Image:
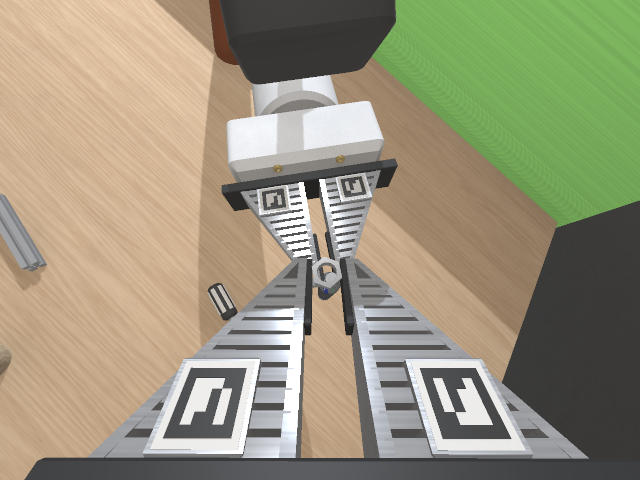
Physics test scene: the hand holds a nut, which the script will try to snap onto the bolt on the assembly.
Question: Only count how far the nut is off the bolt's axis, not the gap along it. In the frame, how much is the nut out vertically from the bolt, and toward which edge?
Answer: 1.1 mm, toward the bottom edge
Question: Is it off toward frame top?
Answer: No
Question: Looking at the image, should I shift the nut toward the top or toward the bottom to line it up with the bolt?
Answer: Shift it toward the top of the image.
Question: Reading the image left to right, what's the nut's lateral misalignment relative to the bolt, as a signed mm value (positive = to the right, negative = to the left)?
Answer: -3.3 mm
